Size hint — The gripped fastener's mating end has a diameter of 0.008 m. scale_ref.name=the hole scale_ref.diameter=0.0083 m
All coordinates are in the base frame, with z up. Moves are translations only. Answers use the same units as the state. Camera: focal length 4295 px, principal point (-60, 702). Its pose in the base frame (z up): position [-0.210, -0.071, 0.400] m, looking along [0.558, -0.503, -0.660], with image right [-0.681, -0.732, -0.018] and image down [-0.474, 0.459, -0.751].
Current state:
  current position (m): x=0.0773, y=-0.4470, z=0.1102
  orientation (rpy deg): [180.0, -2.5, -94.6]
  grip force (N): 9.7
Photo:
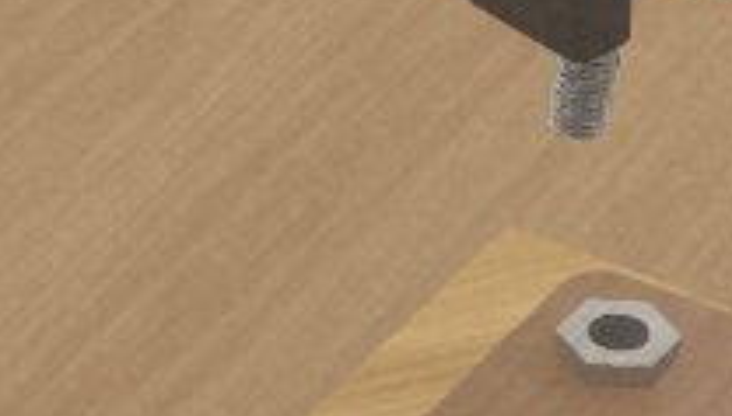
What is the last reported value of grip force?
9.7 N

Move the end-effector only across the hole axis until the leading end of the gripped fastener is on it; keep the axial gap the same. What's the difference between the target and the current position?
x=-0.0106, y=0.0005, z=0.0000
